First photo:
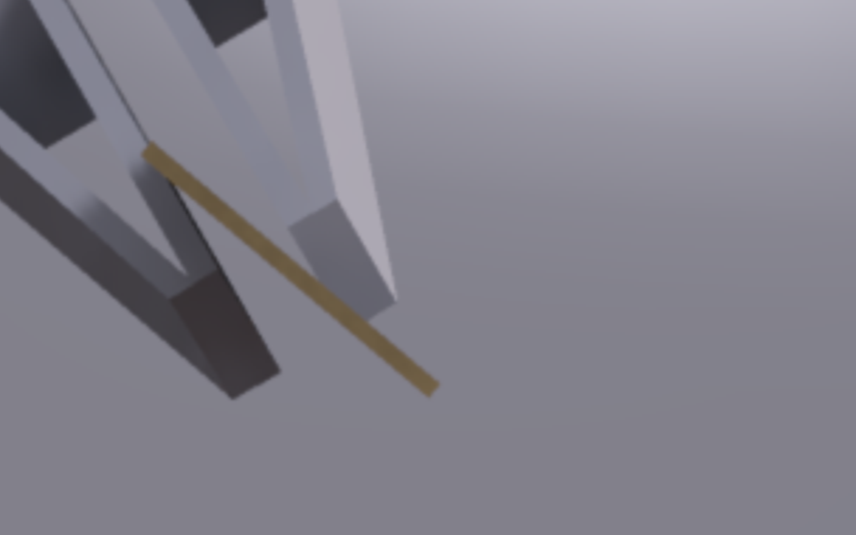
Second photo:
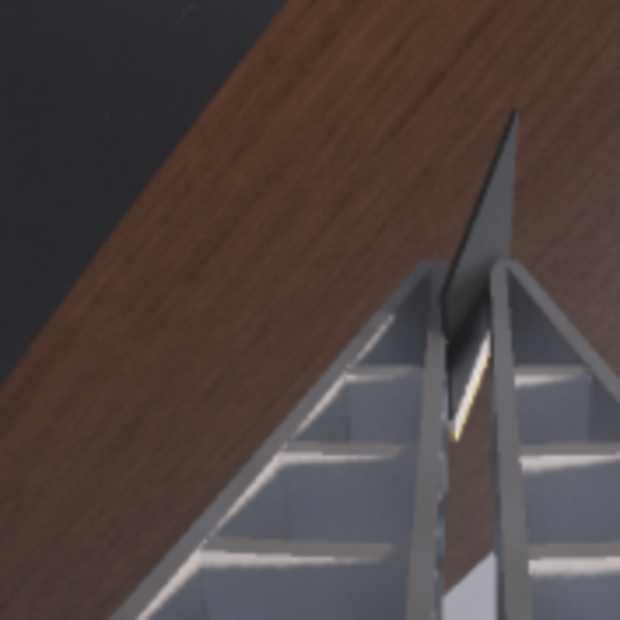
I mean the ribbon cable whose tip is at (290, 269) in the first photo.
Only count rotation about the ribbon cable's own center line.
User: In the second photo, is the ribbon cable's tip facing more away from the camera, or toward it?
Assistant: away
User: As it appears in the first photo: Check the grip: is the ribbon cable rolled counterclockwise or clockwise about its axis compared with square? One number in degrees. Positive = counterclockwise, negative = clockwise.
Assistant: +19.3
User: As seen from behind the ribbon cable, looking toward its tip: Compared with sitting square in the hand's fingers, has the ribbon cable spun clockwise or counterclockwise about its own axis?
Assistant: clockwise
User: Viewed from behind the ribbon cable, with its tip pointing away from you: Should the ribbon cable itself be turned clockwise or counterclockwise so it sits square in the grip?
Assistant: counterclockwise
